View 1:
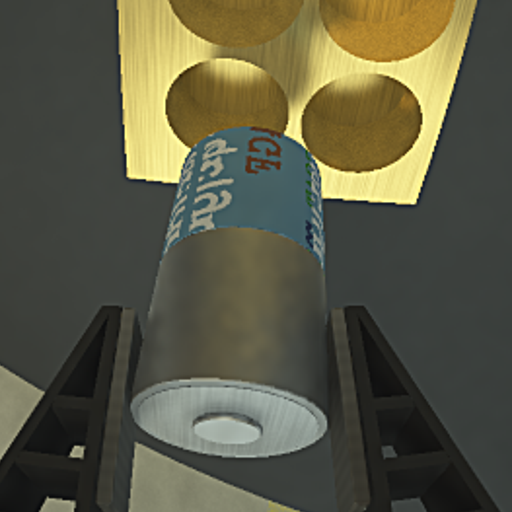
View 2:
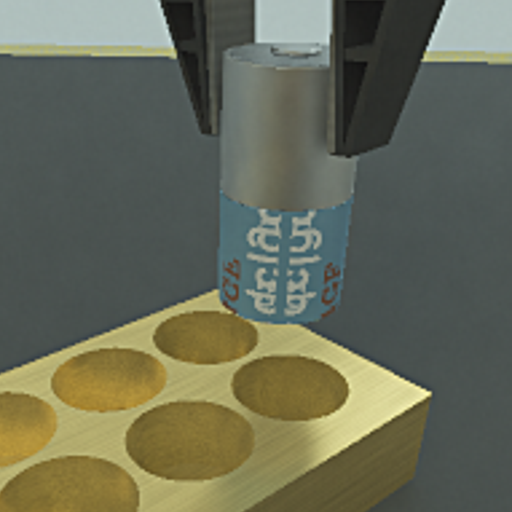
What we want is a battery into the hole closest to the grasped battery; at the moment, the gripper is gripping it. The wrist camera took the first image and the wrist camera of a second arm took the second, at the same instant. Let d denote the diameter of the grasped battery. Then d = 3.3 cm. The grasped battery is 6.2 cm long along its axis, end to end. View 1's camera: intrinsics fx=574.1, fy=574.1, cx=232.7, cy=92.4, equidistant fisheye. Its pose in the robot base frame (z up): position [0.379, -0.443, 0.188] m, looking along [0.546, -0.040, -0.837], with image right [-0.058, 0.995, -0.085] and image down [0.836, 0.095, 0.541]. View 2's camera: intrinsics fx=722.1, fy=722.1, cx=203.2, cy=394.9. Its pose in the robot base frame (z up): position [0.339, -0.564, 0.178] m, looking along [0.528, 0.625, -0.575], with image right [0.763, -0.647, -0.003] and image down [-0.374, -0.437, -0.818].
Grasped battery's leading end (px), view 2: [278, 296]
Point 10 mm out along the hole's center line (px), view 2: [292, 355]
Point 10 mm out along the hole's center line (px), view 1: [222, 135]
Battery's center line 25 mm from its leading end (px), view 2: [284, 207]

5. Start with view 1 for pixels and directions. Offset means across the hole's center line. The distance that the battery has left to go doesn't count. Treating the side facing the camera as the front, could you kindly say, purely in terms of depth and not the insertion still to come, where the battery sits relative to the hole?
Behind it

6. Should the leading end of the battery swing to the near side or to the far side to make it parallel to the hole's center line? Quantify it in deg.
0.8 degrees to the far side
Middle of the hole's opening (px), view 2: [289, 385]
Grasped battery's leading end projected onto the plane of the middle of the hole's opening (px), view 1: [256, 121]
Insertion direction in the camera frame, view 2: [0.00, 0.82, 0.57]
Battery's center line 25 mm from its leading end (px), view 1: [243, 263]
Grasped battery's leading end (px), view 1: [250, 181]
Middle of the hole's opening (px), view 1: [226, 113]
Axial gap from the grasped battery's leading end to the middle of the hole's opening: 25 mm
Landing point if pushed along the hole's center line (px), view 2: [273, 371]

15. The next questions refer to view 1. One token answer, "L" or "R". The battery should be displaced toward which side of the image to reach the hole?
L

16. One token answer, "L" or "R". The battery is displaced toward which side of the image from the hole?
R
